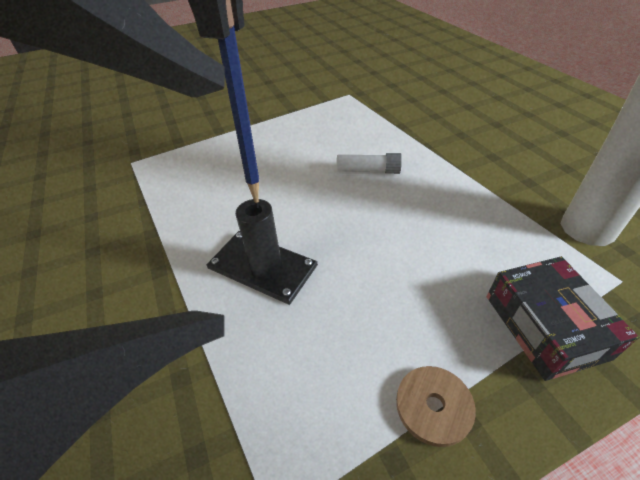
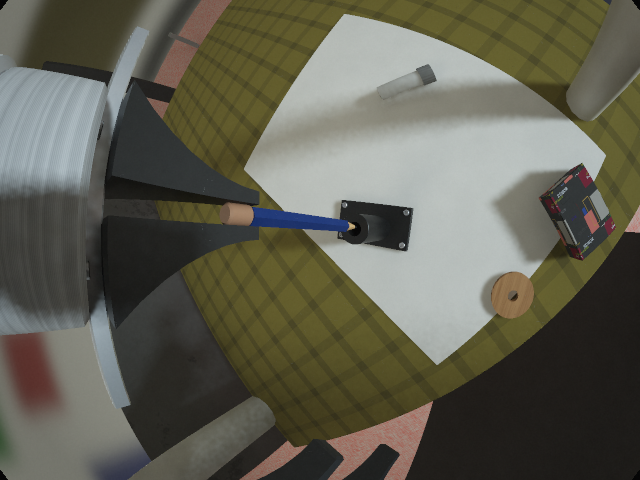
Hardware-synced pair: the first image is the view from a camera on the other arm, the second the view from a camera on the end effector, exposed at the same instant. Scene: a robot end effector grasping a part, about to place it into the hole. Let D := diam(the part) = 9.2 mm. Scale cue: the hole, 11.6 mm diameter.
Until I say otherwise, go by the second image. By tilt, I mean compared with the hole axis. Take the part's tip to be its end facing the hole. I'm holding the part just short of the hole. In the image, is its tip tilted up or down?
Down
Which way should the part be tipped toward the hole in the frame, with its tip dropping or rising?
rising
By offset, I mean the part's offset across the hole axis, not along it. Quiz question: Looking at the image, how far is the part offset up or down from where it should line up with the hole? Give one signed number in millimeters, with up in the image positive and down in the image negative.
+1.4 mm
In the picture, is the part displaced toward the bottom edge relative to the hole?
No
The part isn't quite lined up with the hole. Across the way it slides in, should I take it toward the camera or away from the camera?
away
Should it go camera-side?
No.
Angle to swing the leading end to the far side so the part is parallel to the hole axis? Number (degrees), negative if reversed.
0.3
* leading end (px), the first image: (257, 207)
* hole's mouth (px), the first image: (253, 210)
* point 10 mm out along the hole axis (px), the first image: (251, 198)
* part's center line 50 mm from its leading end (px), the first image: (245, 140)
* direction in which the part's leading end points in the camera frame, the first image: [0.03, 0.73, 0.69]
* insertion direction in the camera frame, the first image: [0.04, 0.69, 0.72]
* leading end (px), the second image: (356, 227)
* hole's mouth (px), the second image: (354, 229)
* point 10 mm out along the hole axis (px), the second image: (348, 229)
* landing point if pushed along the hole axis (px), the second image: (357, 227)
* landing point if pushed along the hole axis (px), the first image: (258, 209)
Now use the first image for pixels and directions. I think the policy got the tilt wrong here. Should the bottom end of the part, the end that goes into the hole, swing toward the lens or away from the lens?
away
